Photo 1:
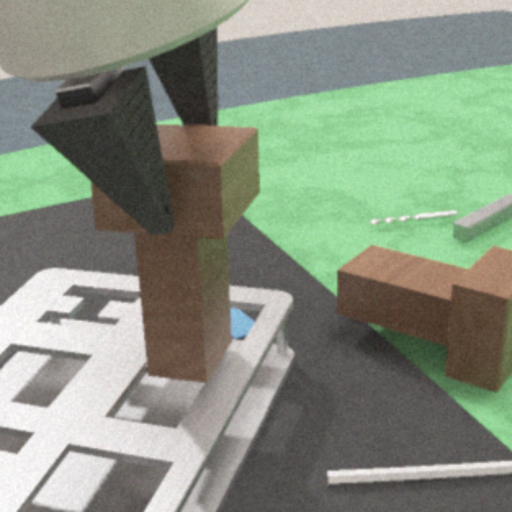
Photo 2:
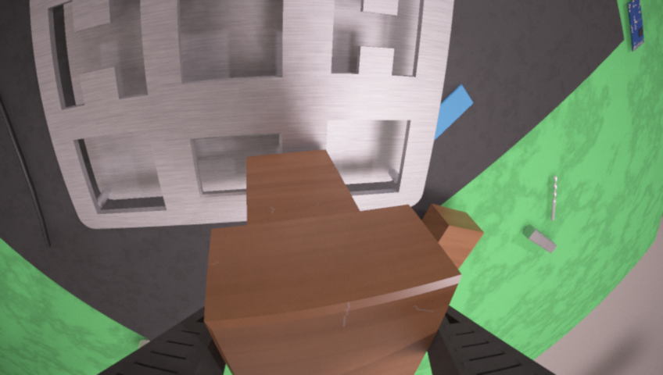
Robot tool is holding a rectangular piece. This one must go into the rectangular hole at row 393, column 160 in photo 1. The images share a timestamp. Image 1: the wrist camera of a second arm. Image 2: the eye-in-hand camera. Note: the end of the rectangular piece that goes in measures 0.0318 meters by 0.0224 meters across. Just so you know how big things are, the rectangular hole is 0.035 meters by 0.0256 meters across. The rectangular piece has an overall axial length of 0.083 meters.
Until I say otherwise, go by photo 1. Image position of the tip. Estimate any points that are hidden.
(191, 358)
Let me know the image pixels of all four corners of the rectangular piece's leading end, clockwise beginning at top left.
(177, 335), (232, 341), (206, 383), (147, 376)
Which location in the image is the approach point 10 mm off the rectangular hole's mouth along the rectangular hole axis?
(157, 370)
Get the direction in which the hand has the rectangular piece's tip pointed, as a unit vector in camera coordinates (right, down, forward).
[0.03, 0.89, 0.46]
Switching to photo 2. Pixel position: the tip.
(287, 177)
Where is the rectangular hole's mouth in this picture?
(238, 166)
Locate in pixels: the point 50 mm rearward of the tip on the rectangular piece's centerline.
(310, 262)
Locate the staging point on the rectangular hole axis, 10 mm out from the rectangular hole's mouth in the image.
(236, 178)
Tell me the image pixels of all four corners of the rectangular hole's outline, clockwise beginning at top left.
(192, 140), (279, 135), (281, 190), (202, 195)
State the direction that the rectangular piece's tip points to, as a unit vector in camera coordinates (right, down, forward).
[-0.24, -0.50, 0.83]
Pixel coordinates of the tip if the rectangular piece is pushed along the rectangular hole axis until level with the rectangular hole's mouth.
(287, 173)
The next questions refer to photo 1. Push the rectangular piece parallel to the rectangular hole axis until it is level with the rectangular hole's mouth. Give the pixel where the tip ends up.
(191, 366)
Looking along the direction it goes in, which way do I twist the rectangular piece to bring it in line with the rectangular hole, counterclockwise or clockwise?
Twist it 2° clockwise.
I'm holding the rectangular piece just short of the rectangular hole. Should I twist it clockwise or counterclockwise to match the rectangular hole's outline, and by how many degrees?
Clockwise, 2 degrees.
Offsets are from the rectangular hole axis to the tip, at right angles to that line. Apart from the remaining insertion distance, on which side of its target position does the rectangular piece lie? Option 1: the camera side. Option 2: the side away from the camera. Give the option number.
2
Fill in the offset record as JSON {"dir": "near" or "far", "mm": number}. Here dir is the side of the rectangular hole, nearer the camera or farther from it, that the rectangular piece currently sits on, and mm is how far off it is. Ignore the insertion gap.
{"dir": "far", "mm": 16.6}
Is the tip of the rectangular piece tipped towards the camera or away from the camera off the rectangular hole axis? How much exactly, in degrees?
Towards, 2 deg
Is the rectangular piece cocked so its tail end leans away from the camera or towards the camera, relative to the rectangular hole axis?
Away
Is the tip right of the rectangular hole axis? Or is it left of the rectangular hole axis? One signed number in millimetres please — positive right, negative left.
12.6
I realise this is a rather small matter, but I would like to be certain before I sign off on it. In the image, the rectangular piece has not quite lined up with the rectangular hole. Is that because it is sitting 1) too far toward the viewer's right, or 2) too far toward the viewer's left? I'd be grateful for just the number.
1
